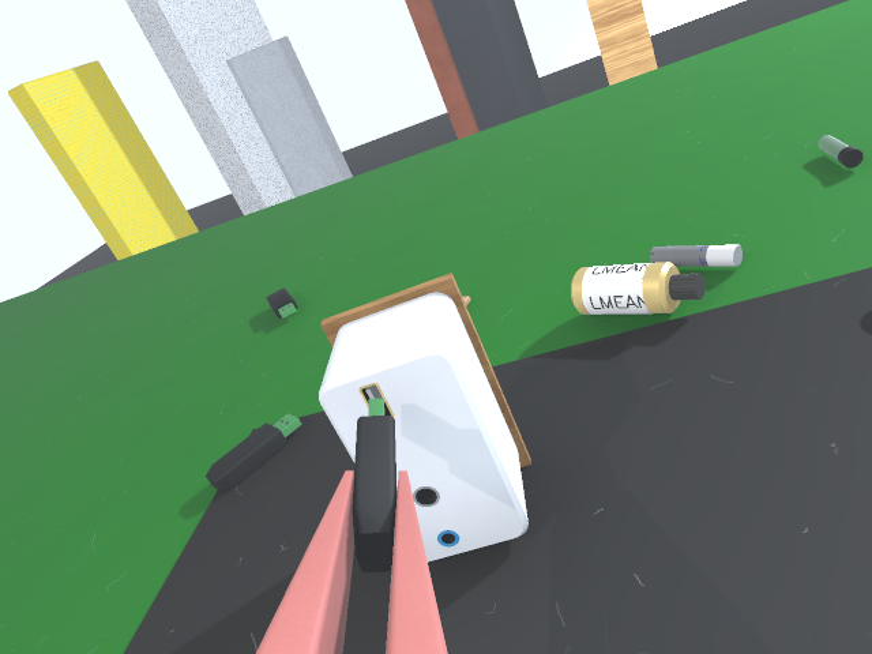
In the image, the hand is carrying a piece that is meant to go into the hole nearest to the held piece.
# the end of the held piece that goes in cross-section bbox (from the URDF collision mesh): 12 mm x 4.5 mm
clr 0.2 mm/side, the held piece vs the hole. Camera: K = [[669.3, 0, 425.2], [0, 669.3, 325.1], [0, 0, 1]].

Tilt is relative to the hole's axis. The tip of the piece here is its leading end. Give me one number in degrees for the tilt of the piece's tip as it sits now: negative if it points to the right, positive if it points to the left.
+5°

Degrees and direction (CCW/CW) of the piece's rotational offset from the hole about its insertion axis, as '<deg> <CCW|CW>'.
22 CW

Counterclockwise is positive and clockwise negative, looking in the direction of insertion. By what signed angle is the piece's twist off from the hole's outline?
-22°

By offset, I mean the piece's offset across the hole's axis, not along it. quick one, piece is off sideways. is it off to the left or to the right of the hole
to the right
